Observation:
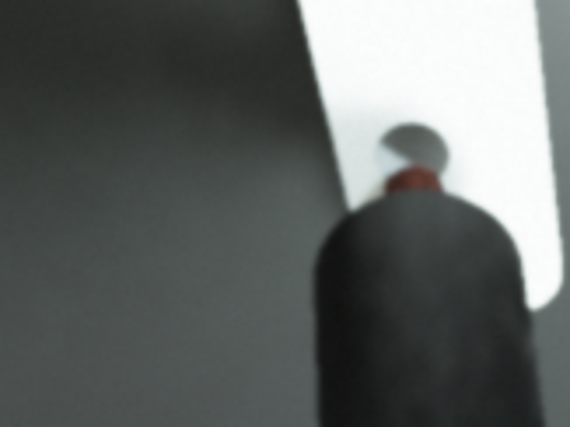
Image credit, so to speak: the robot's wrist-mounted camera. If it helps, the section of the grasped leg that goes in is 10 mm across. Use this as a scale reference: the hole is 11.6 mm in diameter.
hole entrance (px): (412, 155)
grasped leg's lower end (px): (413, 191)
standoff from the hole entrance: 0.9 mm
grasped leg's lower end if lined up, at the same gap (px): (413, 159)
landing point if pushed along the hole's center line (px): (413, 188)
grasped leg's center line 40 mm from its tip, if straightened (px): (426, 358)

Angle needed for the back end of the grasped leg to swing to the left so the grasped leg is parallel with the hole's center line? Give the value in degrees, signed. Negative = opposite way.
0

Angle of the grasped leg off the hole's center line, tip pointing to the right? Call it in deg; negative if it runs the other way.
0

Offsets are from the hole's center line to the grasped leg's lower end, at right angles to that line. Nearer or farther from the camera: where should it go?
nearer
